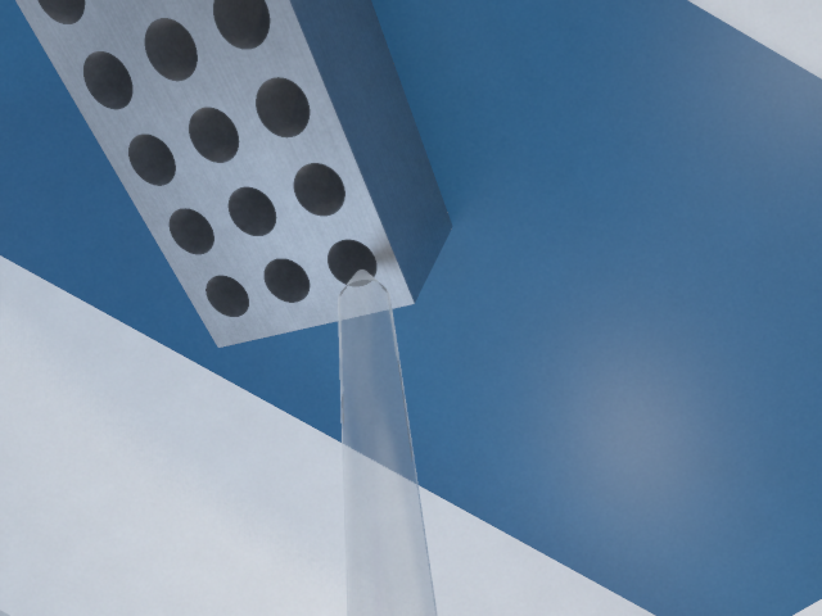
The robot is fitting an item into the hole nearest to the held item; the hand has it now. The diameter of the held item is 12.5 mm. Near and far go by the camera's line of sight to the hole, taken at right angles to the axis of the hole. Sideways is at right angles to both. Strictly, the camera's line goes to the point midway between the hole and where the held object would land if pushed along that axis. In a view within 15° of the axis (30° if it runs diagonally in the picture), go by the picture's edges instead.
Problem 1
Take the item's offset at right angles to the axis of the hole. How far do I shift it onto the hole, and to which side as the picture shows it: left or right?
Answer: 4 mm to the left

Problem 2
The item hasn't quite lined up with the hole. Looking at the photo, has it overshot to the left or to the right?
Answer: It has overshot to the right.

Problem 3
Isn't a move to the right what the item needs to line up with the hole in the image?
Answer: No

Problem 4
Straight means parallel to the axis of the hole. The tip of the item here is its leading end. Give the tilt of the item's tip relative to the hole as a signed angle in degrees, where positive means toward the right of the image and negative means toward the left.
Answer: -21.3°

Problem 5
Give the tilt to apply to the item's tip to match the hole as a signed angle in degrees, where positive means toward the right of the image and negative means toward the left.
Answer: +21.3°

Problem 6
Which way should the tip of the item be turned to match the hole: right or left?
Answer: Right
